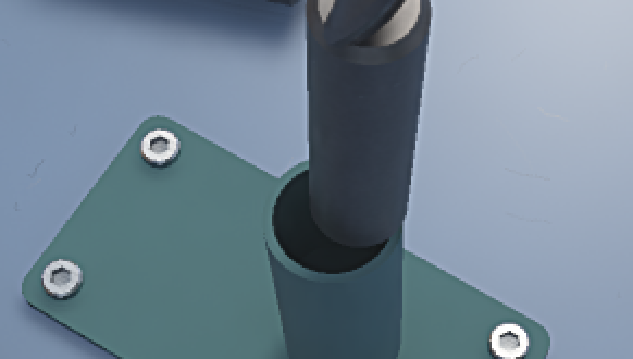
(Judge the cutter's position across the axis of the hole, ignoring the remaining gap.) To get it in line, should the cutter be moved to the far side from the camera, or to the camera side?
To the camera side, 1.2 mm.
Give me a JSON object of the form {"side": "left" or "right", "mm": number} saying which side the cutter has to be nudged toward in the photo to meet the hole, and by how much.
{"side": "left", "mm": 3.2}
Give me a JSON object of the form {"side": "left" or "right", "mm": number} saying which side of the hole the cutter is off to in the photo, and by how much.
{"side": "right", "mm": 3.2}
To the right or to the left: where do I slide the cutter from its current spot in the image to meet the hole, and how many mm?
To the left, 3.2 mm
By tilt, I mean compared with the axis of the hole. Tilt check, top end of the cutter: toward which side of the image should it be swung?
Left
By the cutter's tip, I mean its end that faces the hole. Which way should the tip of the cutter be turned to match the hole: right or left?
Right
